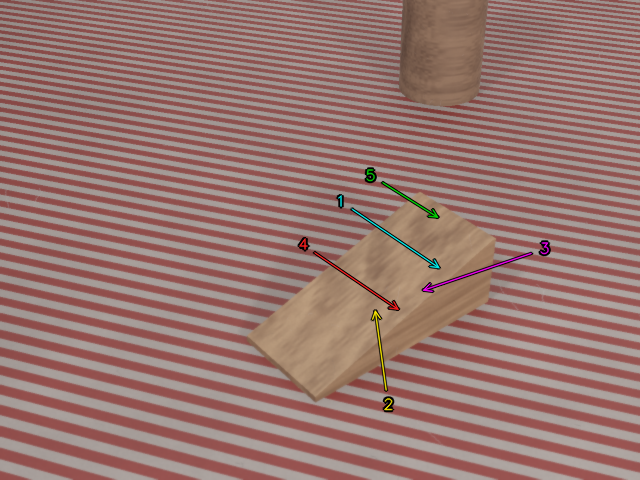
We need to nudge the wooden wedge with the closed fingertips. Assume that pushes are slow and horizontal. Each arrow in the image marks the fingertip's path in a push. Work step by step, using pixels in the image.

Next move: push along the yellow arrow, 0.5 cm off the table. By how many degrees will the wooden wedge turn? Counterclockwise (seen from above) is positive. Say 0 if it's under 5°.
Center of mass: [394, 287]
Path: [386, 390] to [375, 311]
Looking along the push, its line passes 0.8 cm left of the center of mass.
Pushing on the left turns it clockwise.
Answer: -29
